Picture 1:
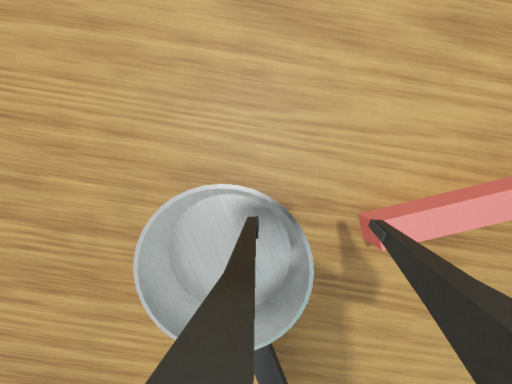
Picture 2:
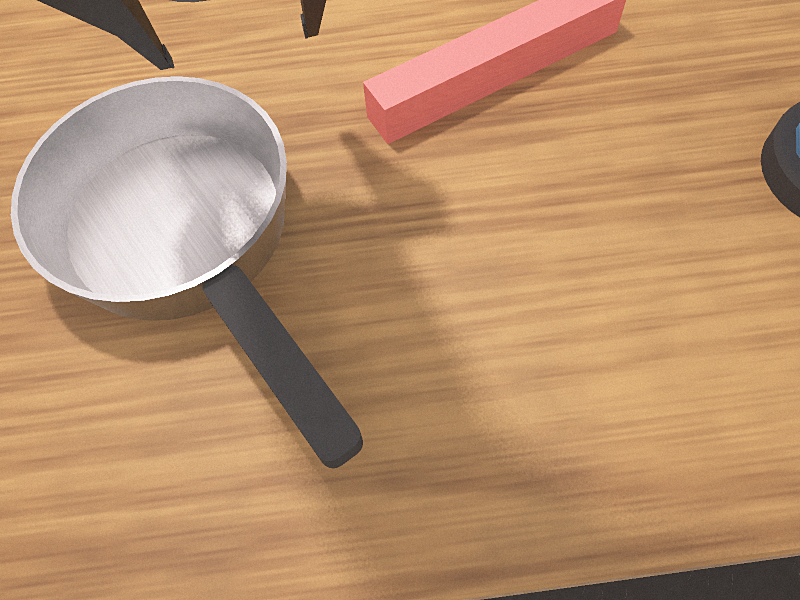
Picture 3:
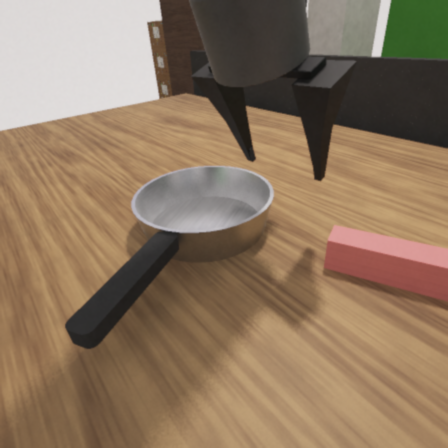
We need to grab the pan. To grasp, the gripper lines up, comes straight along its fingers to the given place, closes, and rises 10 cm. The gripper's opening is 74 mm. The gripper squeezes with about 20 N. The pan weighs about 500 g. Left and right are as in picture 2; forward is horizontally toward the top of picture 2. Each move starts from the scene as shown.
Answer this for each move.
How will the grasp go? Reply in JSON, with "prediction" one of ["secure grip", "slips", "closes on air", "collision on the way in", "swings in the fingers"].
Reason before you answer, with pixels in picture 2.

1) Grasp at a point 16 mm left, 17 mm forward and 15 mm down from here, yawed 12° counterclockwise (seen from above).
Open fingertips: (162, 71) and (279, 27)
Their height above the table: 52 mm
Way in: clear.
Between the pads: nothing. They close 10 mm short of it.
Answer: {"prediction": "closes on air"}

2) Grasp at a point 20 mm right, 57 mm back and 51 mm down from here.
Open fingertips: (222, 200) and (346, 170)
Their height above the table: 17 mm
Way in: clear.
The fingers overlap it by 28 mm from their tips.
Width at the pads: 7 mm
Once gripped, the pads press on it about 5° from head-on.
Weight: about 500 g
Center of mass: (173, 216)
That's more twist than the pads can resist.
Answer: {"prediction": "swings in the fingers"}
